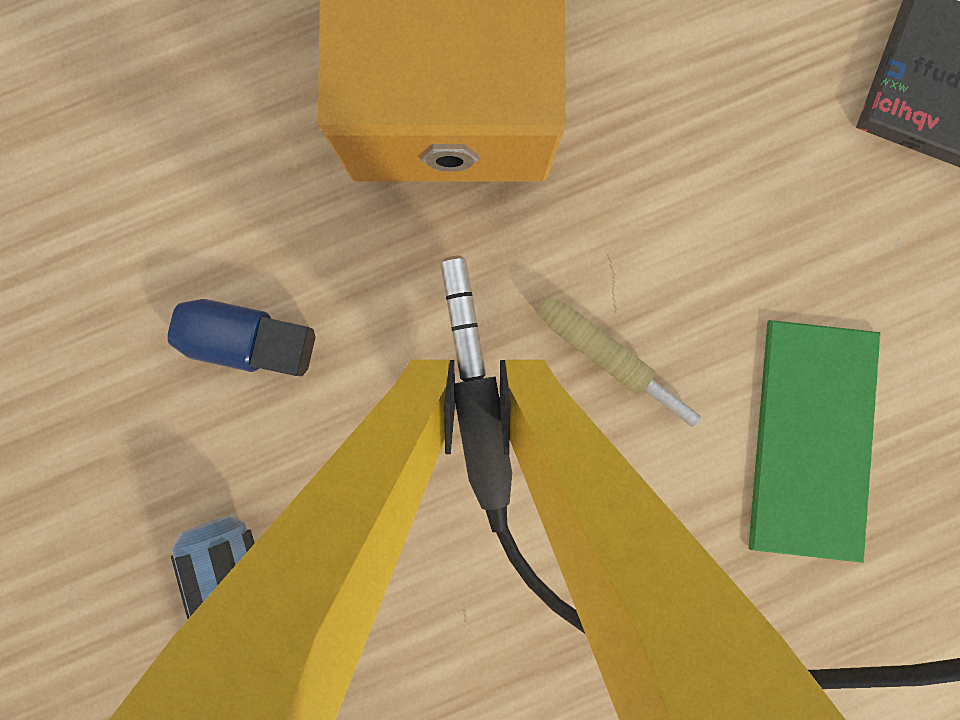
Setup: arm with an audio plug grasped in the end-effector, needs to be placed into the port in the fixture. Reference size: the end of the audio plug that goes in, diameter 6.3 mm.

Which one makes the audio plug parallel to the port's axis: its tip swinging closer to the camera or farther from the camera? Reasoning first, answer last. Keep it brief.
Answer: If it were straight, the audio plug would be seen about 77° from end-on
It's seen about 79° from end-on
Its back end leans 79 - 77 = 2° farther from the camera, so its tip points closer to the camera
=> farther
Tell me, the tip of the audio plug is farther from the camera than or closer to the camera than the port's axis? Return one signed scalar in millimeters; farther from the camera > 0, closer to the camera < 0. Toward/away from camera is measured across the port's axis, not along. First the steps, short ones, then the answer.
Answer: Tip at (452, 257), port at (449, 161)
Gap along the axis ≈ 22.5 mm
Pushed straight in, it lands at (452, 166)
Its miss has a component of 5.0 px farther from the camera
Scale that way ≈ 1.69 px/mm
Offset = 5.0 / 1.69 = 3.0 mm
=> 3.0
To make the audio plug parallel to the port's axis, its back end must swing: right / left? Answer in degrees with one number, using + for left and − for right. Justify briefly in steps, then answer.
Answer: Tip at (452, 257)
50 mm back along its center line: (488, 462)
If it were straight, that would be at (452, 467)
The difference has a component of 36.2 px right
At about 4.18 px/mm, that's 36.2 / 4.18 = 8.7 mm
Its back end leans asin(8.7 / 50) = 10° that way, so its tip points left
=> 10
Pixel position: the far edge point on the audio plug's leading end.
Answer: (452, 259)
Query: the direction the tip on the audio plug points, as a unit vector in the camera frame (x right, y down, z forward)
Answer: [-0.17, -0.99, 0.00]
